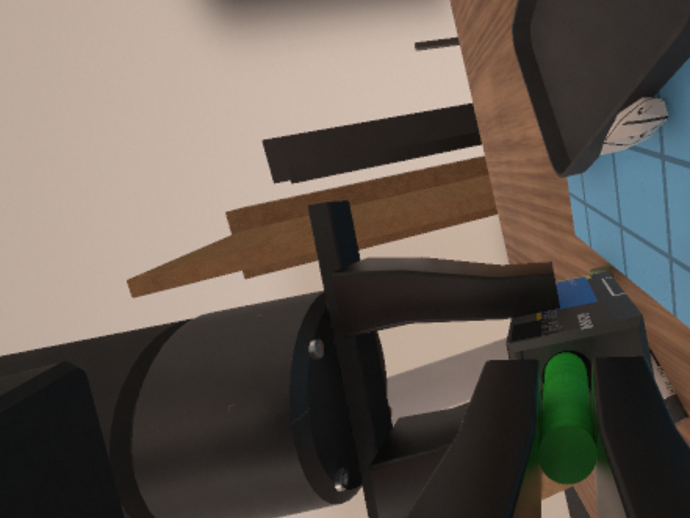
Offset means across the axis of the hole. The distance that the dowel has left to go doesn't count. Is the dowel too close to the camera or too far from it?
Too close

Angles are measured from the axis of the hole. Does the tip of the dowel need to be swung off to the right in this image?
No.

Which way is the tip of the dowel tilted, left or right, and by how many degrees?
Right, 2 degrees
